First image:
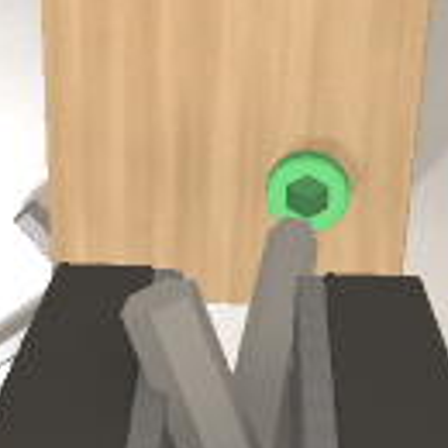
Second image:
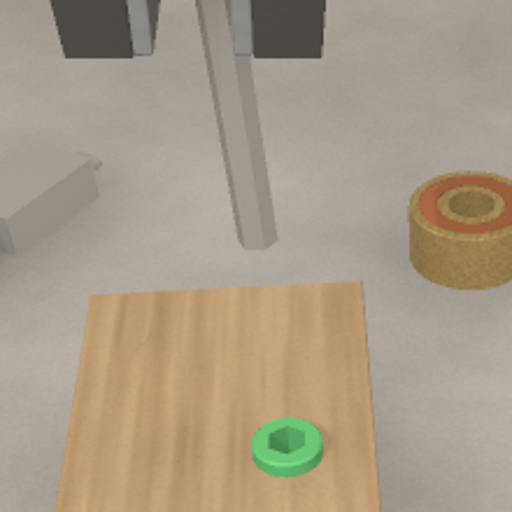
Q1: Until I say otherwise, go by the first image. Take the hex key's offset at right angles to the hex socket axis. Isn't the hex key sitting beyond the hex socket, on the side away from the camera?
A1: No

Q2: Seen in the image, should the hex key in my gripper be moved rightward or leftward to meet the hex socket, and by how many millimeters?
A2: Rightward, 1.4 mm

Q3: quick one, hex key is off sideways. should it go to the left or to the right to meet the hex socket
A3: to the right

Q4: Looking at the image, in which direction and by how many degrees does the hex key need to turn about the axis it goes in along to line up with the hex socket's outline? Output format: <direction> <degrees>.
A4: clockwise 22

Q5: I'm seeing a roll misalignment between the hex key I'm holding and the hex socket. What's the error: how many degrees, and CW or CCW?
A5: 22° CCW

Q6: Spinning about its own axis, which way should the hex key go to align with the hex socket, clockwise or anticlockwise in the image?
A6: It should go clockwise.

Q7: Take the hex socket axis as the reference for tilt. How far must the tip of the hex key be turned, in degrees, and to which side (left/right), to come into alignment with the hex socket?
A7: 3 degrees, left

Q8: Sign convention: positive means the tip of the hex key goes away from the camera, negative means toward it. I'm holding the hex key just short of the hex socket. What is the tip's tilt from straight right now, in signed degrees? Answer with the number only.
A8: 3
